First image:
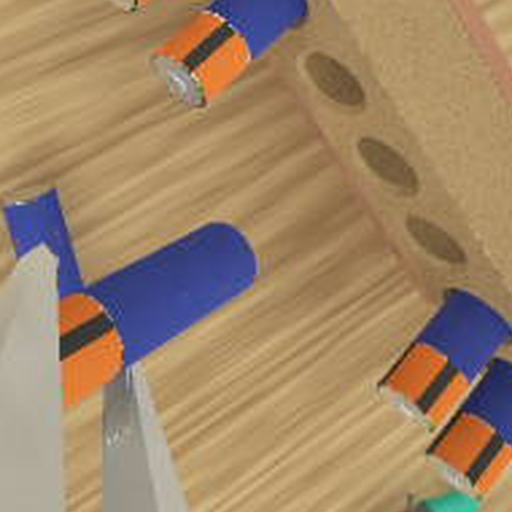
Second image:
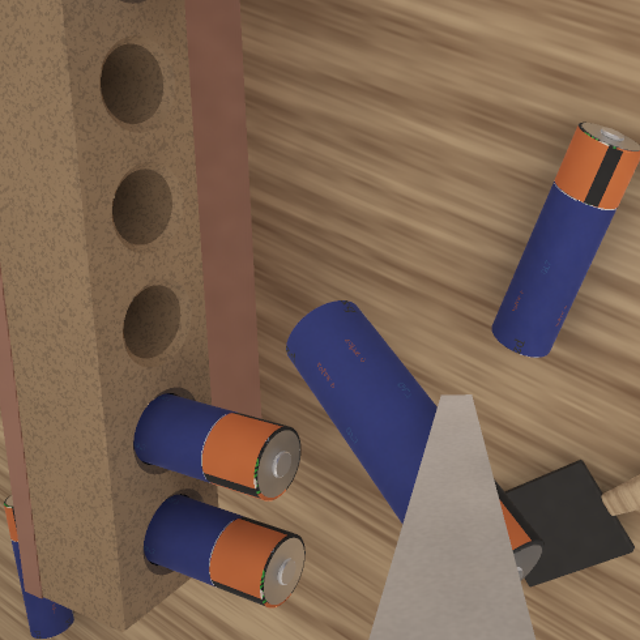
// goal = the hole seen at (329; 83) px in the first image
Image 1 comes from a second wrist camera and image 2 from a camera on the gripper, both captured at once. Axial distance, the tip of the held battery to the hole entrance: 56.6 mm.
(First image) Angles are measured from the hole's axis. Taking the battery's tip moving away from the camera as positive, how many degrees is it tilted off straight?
32°

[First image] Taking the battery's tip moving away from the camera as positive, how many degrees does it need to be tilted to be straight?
-32°
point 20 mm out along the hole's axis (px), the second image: (218, 336)
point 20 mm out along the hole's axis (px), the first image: (282, 129)
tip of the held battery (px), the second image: (323, 331)
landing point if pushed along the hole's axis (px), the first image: (365, 112)

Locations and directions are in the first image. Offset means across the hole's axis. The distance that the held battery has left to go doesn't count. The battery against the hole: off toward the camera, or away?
toward the camera

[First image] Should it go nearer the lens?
No
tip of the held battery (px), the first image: (225, 256)
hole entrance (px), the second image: (158, 322)
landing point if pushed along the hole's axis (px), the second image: (134, 293)

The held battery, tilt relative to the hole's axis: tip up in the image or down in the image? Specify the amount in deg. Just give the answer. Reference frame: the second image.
up, 33°

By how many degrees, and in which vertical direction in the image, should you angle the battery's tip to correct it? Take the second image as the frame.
33° down

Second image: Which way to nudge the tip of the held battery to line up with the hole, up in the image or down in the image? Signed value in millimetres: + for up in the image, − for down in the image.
-6.0

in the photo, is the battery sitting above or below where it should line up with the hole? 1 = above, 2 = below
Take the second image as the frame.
1
